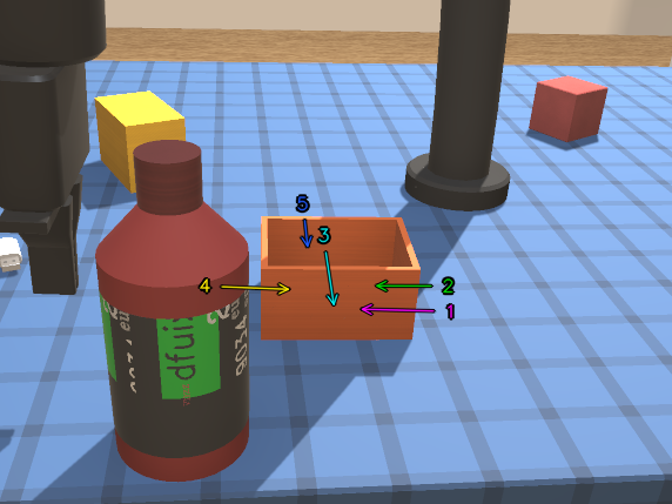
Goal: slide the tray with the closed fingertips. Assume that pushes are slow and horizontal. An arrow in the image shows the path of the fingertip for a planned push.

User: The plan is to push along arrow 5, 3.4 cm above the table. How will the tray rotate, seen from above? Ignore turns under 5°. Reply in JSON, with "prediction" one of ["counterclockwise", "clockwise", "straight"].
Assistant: {"prediction": "counterclockwise"}
